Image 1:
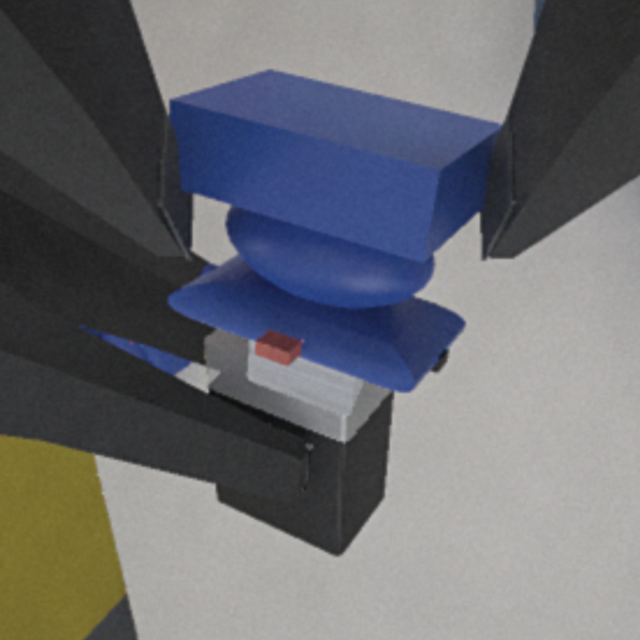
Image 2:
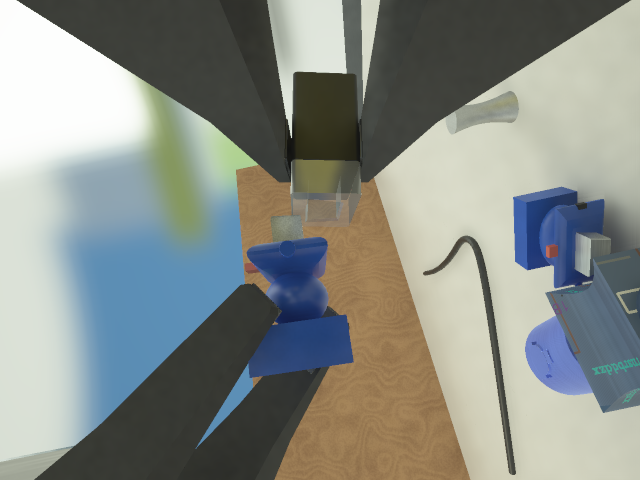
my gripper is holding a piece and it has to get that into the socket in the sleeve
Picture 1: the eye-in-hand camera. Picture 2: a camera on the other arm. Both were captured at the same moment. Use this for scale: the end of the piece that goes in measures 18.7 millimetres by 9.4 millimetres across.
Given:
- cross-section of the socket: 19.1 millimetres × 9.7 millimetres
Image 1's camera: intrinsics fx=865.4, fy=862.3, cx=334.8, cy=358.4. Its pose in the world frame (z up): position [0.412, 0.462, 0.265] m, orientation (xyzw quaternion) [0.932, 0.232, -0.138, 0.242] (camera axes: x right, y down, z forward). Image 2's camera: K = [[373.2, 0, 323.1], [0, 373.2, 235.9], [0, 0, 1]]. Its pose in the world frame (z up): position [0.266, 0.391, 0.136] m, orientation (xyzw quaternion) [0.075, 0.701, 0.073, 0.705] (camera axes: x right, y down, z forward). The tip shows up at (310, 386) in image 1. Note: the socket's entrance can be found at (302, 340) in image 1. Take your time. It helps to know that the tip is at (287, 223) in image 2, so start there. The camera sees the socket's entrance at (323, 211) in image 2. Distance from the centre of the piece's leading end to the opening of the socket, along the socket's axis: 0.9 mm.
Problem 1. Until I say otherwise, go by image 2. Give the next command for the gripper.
Tilt the piece's back end 8° left, pivoting on its tip. Turn it 3° clockwise, as seen from its back end. Shift the piece 11.5 mm right and 8.5 mm closer to the camera. Then slide it straight in.

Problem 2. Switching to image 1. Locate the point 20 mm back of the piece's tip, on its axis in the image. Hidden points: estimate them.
(323, 277)

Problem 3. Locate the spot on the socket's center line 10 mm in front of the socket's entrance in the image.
(302, 293)

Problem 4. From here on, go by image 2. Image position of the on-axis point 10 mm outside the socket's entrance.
(323, 242)

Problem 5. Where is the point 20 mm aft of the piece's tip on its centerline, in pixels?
(294, 282)

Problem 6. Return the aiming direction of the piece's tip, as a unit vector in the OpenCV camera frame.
[-0.14, -0.96, 0.26]

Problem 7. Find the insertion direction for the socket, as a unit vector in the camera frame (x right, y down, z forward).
[-0.01, -0.96, 0.29]

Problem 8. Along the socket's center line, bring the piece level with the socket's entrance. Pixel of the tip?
(287, 220)

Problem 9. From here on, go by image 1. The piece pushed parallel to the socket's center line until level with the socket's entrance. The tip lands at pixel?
(310, 391)
